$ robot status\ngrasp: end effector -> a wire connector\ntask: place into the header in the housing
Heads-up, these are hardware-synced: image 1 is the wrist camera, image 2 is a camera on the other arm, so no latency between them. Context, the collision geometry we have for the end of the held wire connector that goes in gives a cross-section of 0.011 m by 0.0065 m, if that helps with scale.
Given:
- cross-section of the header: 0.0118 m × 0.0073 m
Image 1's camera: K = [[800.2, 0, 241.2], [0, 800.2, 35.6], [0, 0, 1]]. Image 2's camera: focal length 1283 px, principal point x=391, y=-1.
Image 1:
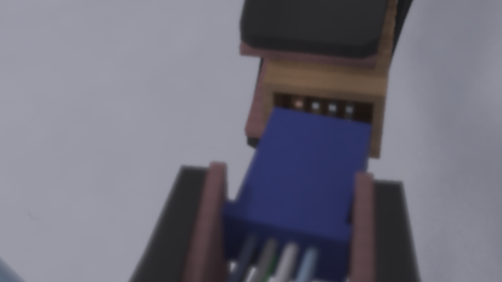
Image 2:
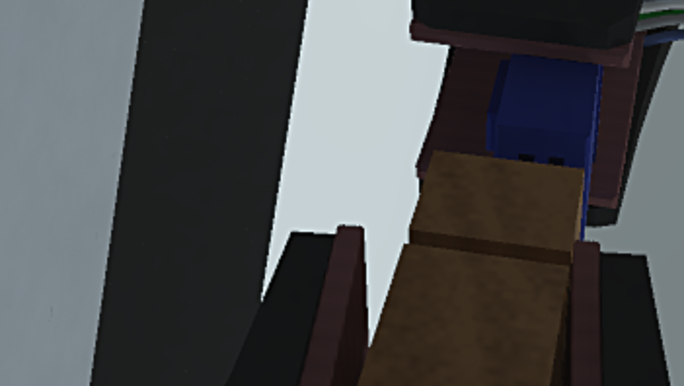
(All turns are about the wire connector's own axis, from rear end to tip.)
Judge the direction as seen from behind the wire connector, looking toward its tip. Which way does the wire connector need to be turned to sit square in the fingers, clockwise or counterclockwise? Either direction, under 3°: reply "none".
none
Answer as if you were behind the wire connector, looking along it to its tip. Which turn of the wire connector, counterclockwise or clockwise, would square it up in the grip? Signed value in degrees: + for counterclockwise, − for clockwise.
-0.3
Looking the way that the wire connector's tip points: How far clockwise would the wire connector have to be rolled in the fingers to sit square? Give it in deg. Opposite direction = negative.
0.3
